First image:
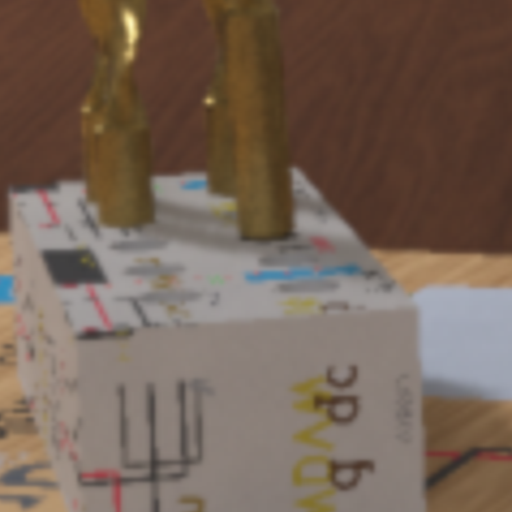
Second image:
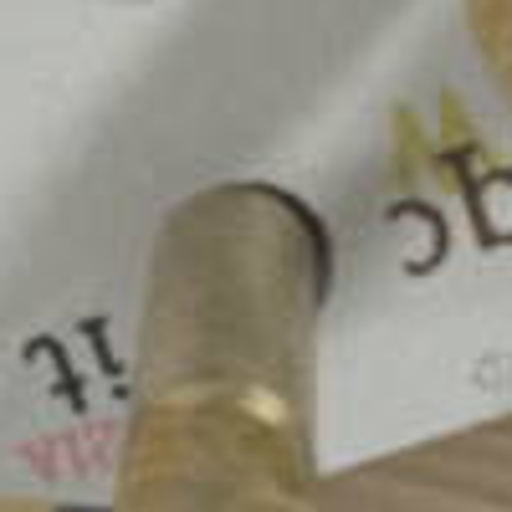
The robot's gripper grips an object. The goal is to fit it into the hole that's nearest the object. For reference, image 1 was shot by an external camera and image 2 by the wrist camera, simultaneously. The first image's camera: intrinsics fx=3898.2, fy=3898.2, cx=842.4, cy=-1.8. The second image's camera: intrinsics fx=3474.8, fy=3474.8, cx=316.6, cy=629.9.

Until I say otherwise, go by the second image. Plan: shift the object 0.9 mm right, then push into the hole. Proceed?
No. Swing the object's rear end 2.3° to the far side, pivoting on its leading end. Then make that move, and slide it straight in.
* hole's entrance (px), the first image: (269, 236)
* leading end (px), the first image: (267, 235)
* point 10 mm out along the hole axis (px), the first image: (267, 174)
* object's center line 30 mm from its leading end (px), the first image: (252, 51)
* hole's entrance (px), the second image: (249, 264)
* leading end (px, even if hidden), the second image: (232, 264)
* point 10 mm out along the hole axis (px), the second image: (252, 321)
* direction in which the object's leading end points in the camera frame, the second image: [0.00, -0.36, 0.93]
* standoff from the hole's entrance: 0.3 mm
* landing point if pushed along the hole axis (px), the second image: (232, 262)
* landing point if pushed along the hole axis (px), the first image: (267, 237)
